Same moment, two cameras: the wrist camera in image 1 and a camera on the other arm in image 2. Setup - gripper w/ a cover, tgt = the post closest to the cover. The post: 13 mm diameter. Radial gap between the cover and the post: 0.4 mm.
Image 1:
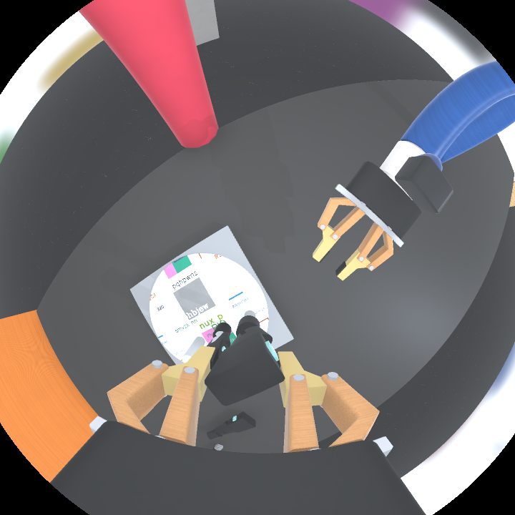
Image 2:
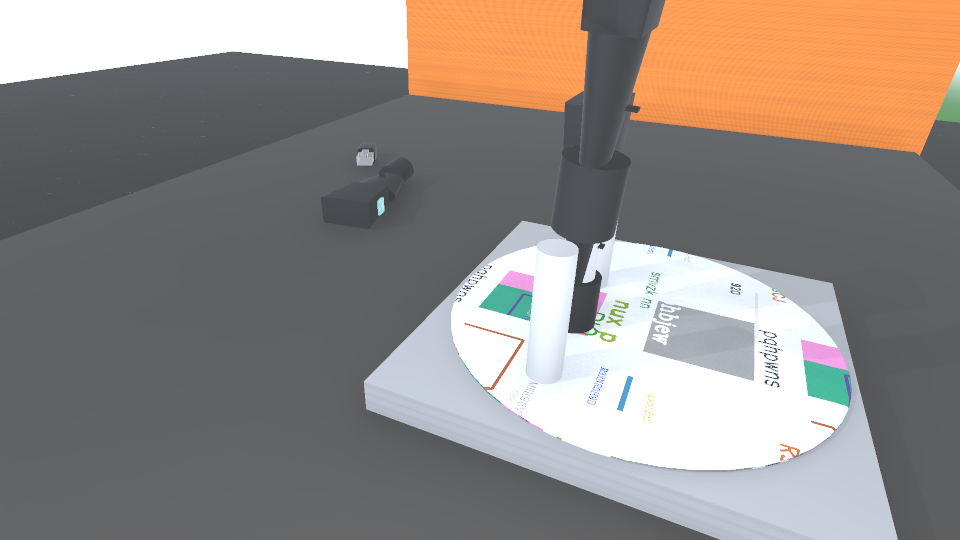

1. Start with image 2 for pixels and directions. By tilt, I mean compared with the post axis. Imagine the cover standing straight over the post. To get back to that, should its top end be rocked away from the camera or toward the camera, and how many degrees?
Away from the camera, 3 degrees.
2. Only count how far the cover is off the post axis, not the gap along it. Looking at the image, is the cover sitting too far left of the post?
No
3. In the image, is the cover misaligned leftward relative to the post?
No
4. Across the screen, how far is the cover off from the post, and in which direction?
6.6 mm to the right
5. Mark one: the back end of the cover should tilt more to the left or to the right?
left
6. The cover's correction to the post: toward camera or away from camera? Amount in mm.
Away from camera, 7.7 mm.
